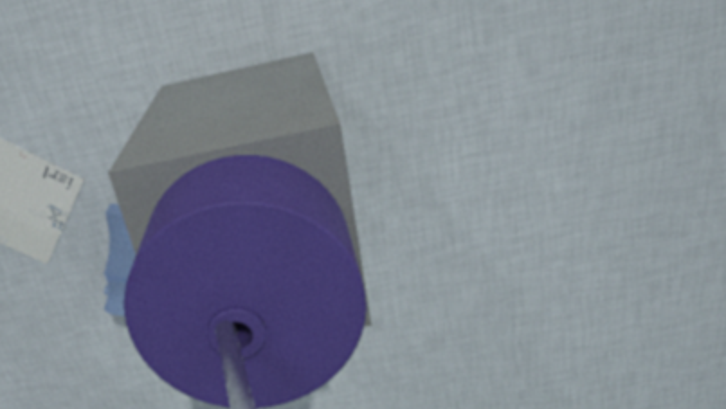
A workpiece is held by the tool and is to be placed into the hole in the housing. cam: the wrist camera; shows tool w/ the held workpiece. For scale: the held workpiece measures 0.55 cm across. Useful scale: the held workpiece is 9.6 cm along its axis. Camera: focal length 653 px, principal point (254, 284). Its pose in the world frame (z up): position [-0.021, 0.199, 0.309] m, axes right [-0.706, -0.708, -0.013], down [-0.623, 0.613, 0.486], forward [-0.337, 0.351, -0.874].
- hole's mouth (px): (236, 335)
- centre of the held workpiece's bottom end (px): (225, 329)
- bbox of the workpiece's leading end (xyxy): [215, 320, 235, 337]
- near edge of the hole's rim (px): (237, 321)
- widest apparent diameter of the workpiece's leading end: 20 px
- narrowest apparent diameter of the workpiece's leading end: 17 px
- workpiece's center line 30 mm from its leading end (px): (240, 398)
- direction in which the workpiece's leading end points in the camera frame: [-0.16, -0.48, 0.87]
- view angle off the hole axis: 34 degrees
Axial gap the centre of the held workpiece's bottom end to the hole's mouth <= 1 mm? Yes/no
yes
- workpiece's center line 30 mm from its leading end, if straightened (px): (218, 400)
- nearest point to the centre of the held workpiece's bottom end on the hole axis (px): (236, 336)
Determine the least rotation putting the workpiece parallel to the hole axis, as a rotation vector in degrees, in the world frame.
[-7, 7, 0]
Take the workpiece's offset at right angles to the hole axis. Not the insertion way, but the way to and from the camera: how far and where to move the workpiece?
2.1 mm farther from the camera
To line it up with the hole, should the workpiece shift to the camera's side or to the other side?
the other side
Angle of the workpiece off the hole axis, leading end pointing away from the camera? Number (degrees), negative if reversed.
+1
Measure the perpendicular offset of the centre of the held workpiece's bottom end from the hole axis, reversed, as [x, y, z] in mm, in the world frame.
[-3.8, -0.4, 0.0]
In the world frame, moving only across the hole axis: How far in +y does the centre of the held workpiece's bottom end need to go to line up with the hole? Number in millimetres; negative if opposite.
-0.4
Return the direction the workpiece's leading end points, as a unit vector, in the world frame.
[0.12, 0.12, -0.99]
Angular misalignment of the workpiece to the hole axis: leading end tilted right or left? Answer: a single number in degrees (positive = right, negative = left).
-10
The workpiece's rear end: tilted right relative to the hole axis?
yes
